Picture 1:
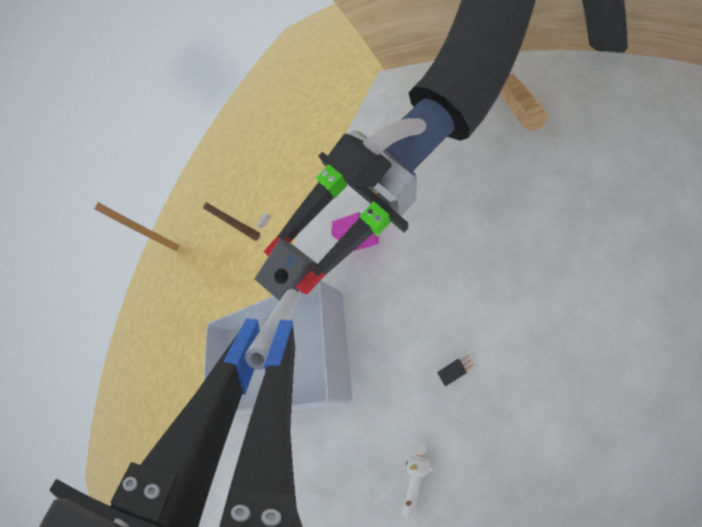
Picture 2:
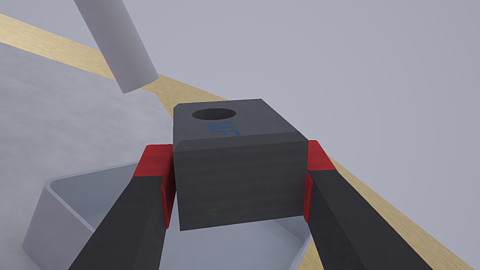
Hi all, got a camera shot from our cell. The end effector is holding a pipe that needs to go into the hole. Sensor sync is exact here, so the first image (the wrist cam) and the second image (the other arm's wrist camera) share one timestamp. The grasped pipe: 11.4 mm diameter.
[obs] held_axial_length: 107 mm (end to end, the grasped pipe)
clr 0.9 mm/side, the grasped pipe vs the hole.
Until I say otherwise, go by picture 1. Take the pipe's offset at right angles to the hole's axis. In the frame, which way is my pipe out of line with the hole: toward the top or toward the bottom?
bottom

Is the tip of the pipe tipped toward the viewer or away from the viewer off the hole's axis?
Away

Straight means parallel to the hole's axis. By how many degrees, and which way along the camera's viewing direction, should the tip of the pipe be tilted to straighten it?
15° toward the camera

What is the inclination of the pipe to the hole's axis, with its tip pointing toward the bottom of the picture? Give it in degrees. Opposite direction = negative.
-13

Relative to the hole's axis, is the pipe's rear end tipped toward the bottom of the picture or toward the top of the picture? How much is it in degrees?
Down, 13 degrees

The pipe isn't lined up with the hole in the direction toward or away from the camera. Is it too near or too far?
Too near

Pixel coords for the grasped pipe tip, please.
(291,296)

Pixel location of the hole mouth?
(281,276)

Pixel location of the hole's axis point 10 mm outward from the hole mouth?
(275,275)

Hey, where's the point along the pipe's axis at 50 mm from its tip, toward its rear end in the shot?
(280,317)

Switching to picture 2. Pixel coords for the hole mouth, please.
(214,113)

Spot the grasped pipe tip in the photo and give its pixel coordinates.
(141,85)

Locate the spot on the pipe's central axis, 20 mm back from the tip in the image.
(107,17)

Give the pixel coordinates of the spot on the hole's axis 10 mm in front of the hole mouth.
(212,80)

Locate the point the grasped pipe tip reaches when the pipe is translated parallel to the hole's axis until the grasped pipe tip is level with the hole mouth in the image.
(144,114)

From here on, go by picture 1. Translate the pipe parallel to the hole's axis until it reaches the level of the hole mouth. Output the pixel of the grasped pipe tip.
(296,296)

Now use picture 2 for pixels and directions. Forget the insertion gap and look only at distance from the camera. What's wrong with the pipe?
Too far from the camera.

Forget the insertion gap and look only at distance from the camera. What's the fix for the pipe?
Move it toward the camera.
